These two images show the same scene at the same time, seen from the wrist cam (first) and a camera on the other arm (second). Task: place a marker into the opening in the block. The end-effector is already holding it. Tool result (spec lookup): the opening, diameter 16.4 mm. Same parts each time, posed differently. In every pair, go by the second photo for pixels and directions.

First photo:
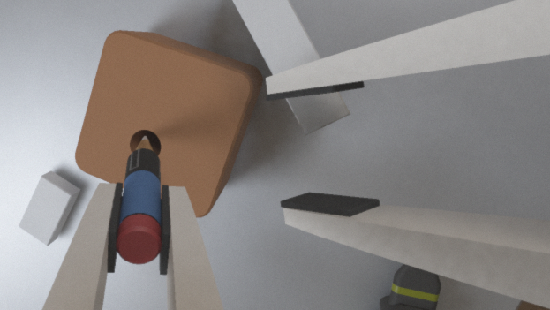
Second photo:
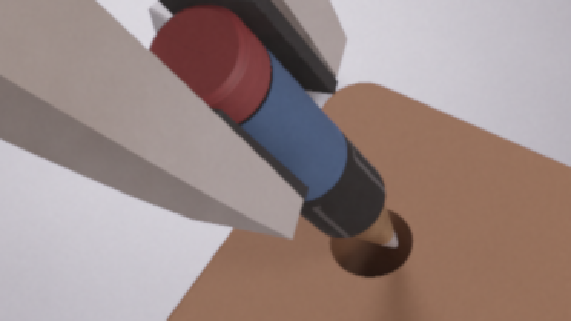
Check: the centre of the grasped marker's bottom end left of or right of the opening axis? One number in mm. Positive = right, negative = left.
4.3
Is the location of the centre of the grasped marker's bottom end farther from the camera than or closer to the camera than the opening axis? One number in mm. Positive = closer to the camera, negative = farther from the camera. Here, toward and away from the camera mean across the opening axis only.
1.8
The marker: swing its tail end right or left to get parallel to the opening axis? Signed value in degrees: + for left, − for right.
-15.9
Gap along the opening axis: 1.5 mm

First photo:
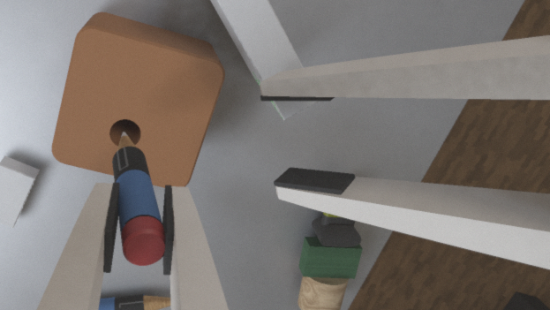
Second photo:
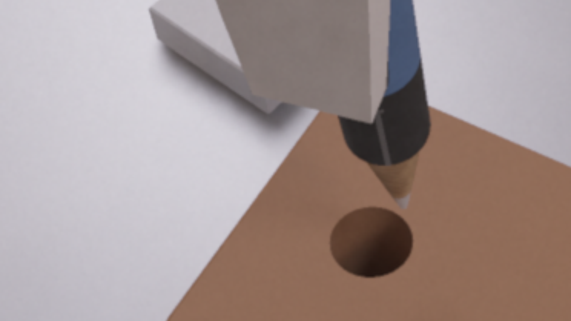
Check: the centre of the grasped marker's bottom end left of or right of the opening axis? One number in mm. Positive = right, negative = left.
6.5
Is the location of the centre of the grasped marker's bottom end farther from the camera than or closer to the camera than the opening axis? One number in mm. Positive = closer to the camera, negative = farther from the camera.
2.4
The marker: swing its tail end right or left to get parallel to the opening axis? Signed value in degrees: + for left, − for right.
-4.6
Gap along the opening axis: 15.6 mm

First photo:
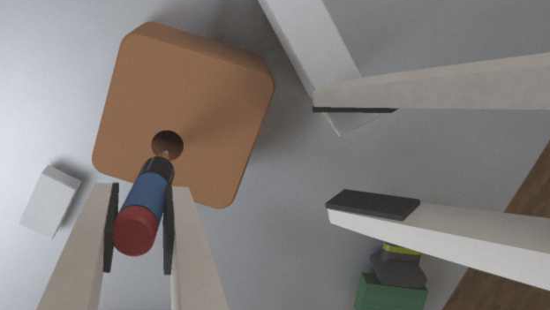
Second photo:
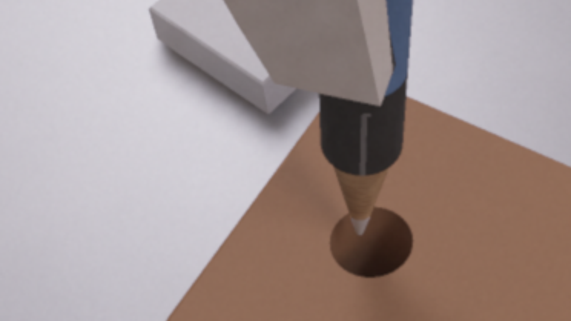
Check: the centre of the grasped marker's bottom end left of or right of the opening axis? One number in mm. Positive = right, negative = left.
-2.1
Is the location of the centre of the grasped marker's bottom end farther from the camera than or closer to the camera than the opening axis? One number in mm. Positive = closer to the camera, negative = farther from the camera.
-0.9
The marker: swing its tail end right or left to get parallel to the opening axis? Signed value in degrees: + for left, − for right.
3.7
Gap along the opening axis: 2.5 mm

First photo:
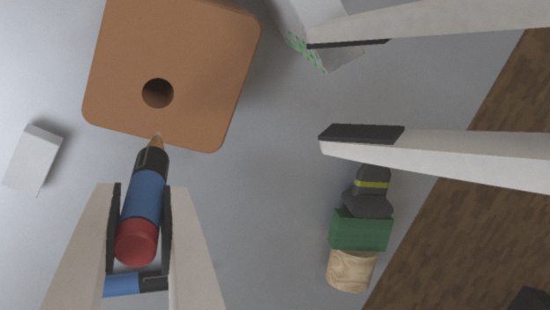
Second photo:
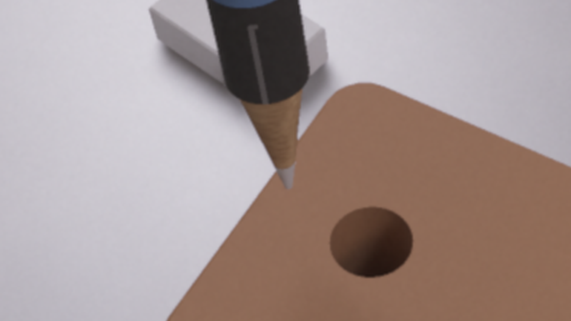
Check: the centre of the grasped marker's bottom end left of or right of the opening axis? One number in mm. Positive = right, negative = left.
-14.2
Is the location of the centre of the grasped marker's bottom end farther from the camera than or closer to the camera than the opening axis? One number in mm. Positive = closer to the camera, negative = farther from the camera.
-5.2
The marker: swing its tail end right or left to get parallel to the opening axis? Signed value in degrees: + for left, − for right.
-0.6
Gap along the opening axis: 14.6 mm

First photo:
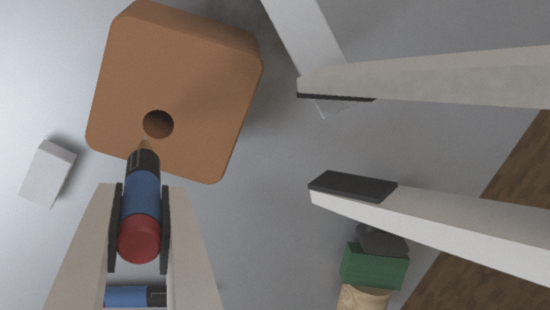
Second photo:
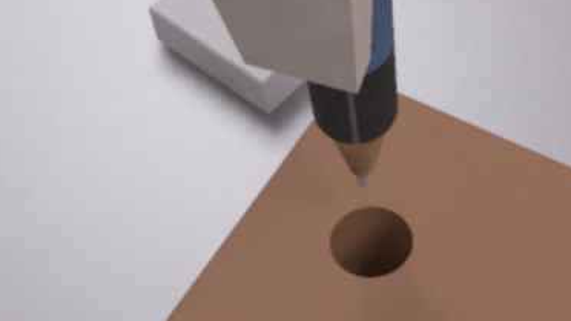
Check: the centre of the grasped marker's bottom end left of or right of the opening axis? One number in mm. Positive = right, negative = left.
-0.4
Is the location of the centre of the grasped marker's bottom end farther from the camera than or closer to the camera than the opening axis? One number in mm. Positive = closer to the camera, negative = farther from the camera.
-5.3
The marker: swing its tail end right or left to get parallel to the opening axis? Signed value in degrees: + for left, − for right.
-0.8
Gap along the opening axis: 11.8 mm
